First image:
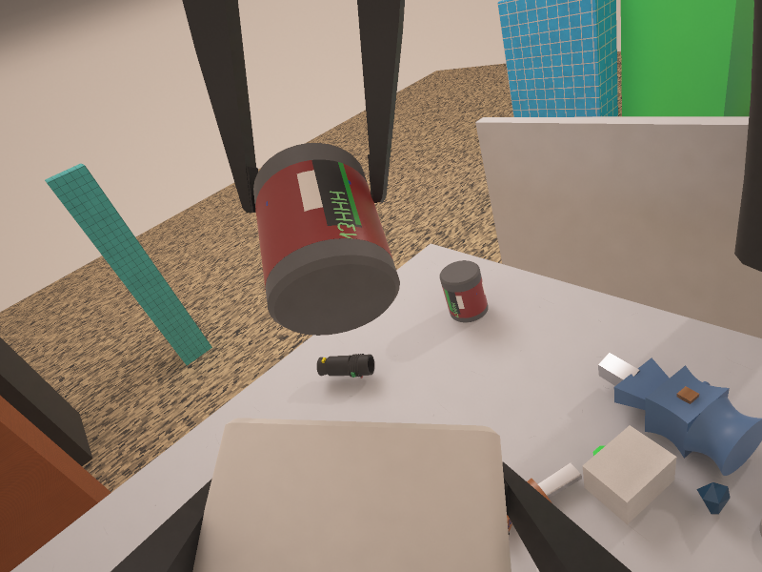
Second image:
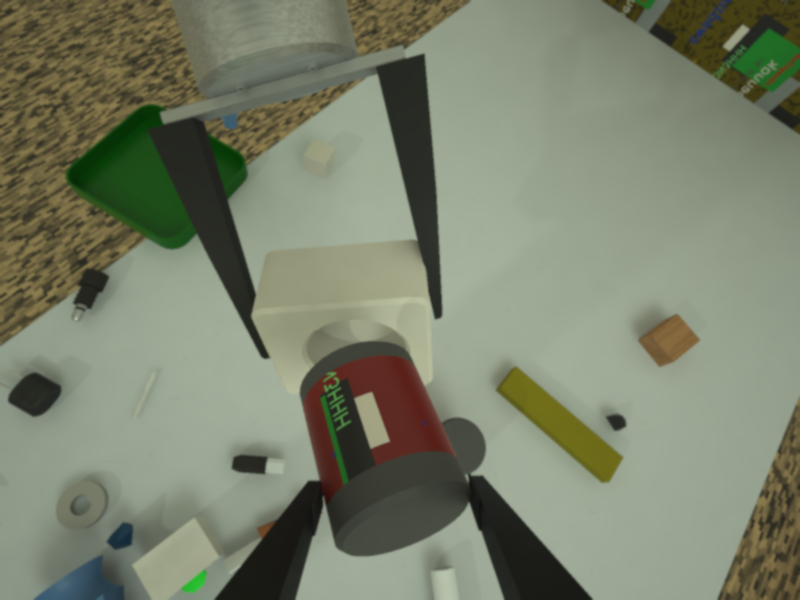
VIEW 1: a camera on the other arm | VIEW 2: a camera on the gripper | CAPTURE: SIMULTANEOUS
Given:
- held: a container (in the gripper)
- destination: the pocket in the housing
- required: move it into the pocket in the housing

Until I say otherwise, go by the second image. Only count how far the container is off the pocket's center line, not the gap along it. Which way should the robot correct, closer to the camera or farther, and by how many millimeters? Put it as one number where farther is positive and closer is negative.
+39 mm
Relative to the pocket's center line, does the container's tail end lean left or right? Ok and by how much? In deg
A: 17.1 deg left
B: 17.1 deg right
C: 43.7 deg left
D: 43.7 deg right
B
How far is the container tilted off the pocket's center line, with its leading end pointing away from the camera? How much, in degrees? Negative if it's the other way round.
2.6
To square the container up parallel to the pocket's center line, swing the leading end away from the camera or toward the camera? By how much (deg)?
Toward, 2.6 deg
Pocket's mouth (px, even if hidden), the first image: (361, 450)
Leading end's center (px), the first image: (336, 303)
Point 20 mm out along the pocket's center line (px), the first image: (365, 396)
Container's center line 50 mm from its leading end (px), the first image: (313, 202)
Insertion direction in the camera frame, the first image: [-0.06, 0.83, -0.55]
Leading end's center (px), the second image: (356, 376)
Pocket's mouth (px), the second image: (356, 354)
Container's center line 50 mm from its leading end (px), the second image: (397, 496)
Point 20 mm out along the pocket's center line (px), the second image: (355, 388)
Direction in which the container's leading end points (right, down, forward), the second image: [-0.32, -0.68, 0.66]
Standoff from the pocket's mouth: 39 mm
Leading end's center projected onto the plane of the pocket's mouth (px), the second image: (358, 303)
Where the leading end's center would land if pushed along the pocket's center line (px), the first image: (321, 418)
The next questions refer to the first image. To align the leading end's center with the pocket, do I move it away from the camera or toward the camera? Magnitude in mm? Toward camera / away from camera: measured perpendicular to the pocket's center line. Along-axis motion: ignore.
Away, 37 mm
